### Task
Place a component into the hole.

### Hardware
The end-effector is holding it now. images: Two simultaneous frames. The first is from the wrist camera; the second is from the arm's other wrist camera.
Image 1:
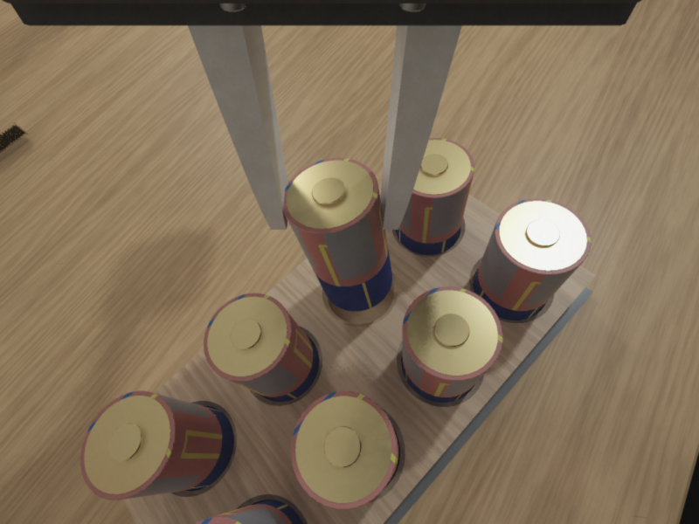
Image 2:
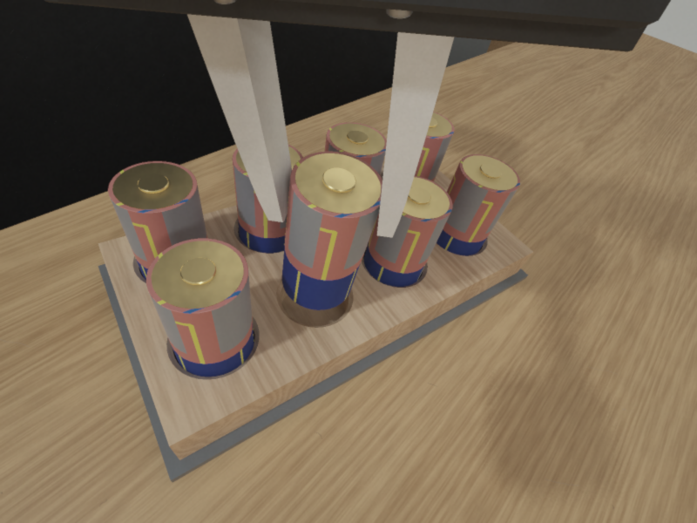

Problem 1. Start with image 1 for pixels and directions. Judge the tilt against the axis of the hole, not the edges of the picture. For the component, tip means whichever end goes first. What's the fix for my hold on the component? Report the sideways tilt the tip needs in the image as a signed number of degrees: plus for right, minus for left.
-2°
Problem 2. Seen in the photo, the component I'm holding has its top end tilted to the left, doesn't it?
Yes
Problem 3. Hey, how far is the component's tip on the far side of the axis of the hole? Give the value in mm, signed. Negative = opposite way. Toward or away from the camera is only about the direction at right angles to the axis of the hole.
0.1
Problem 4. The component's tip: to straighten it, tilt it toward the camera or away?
Away, by 4°.
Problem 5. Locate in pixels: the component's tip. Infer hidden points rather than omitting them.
(357, 279)
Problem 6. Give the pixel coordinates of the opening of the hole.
(359, 289)
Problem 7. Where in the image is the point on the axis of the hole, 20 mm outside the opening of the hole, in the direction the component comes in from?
(355, 272)
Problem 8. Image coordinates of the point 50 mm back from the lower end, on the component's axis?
(335, 213)
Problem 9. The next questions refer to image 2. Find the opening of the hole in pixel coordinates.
(315, 294)
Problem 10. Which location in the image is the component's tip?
(317, 279)
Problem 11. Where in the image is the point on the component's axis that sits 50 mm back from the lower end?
(333, 204)
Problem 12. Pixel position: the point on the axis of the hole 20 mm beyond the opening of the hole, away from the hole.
(319, 268)
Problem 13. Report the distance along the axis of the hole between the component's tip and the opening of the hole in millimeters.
11.7 mm
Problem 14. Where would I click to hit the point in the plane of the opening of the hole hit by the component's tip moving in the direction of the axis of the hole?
(315, 294)
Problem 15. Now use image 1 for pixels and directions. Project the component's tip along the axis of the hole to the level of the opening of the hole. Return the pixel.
(360, 289)
